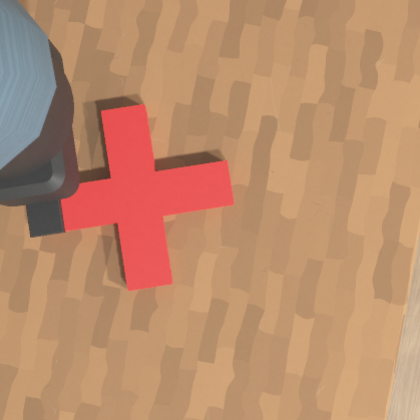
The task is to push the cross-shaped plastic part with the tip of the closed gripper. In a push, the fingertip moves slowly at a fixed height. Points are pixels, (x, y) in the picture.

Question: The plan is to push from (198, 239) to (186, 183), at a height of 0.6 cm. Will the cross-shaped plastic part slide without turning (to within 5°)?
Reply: No.
